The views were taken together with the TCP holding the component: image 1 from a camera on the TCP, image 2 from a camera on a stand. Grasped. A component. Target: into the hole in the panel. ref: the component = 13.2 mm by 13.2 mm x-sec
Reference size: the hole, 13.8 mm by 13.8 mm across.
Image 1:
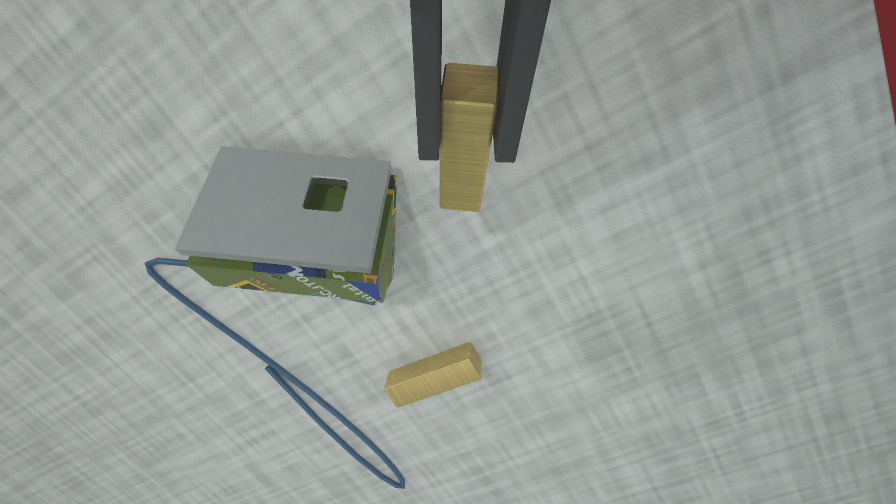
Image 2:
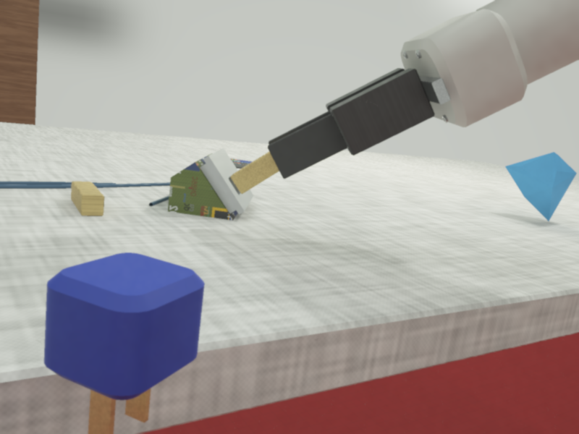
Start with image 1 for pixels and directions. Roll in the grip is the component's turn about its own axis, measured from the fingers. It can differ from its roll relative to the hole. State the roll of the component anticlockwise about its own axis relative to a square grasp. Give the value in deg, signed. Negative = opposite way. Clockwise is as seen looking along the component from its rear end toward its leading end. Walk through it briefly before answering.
Across its leading end, its midline runs from (442, 192) to (479, 196)
Square in the fingers, that would run from (442, 193) to (479, 194)
So it's rolled about 5° clockwise
=> -5
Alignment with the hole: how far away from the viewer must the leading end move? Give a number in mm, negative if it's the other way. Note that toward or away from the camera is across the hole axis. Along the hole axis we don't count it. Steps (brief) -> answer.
Image 1: leading end at (461, 194), hole at (325, 193)
Image 2: leading end at (237, 184), hole at (234, 185)
Let g be the gap along the axis, d the offset away from image 1's camera, and s the offset to the right in image 1
s ≈ 45.5 mm
In image 1 it looks -15.2 mm out along the axis: 0.61 g + 0.77 d - 0.19 s = -15.2
In image 2 it looks 1.6 mm out along the axis: 0.98 g + 0.07 d - 0.18 s = 1.6
Solving: g = 11.2 mm, d = -17.4 mm
=> 17.4
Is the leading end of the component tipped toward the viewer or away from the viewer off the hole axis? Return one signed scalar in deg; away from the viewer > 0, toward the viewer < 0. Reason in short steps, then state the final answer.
Leading end at (461, 194)
30 mm back along its center line: (466, 128)
If it were straight, that would be at (466, 128)
The difference has a component of 0.0 px away from the viewer
At about 2.95 px/mm, that's 0.0 / 2.95 = 0.0 mm
Its rear end leans asin(0.0 / 30) = 0° that way
=> 0
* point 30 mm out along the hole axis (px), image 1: (300, 134)
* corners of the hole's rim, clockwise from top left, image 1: (311, 176), (348, 179), (340, 211), (301, 207)
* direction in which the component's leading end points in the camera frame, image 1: [-0.02, 0.45, 0.89]
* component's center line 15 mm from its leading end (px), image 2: (257, 171)
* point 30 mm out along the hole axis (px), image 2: (270, 163)
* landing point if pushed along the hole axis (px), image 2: (222, 193)
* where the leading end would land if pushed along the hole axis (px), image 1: (459, 212)
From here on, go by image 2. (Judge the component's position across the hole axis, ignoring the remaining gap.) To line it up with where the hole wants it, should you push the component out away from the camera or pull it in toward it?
Push out
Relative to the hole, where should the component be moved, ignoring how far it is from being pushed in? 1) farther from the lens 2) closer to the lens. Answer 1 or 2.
1
